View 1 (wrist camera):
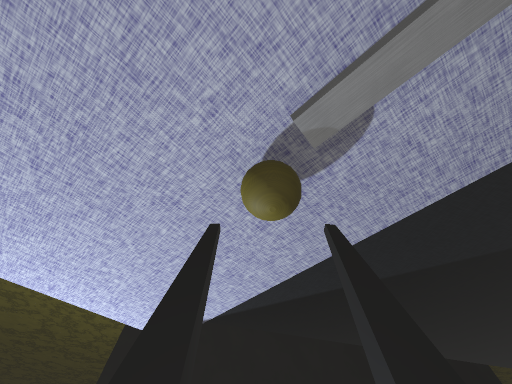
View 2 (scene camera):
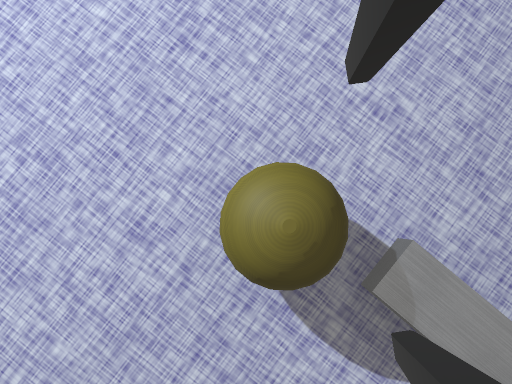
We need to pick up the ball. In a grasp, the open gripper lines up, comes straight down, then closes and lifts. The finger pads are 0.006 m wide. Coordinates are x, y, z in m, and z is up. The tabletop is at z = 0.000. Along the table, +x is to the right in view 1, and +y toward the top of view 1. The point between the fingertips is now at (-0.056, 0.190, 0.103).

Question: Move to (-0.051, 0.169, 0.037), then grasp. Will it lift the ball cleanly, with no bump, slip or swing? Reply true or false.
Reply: true
